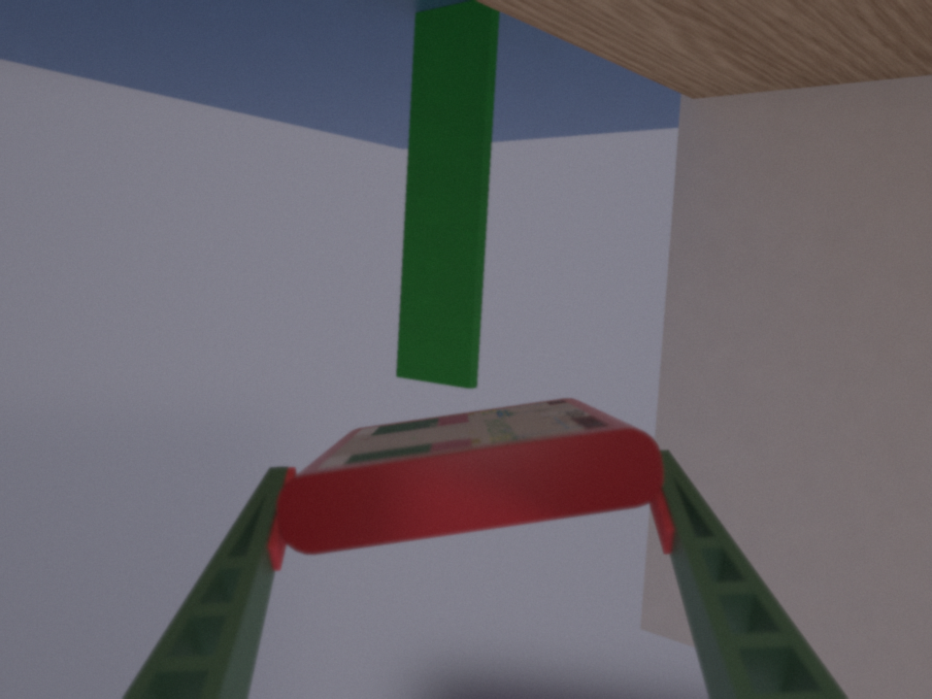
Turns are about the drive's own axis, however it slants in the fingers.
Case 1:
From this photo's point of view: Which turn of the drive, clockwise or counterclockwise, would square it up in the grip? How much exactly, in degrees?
clockwise, 6 degrees

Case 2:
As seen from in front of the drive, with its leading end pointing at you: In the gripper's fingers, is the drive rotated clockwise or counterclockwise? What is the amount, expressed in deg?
clockwise, 6 degrees

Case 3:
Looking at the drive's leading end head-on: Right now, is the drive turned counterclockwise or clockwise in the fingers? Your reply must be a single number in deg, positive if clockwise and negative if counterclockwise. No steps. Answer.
6

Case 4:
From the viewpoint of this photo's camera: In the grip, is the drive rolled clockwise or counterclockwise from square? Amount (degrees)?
counterclockwise, 6 degrees
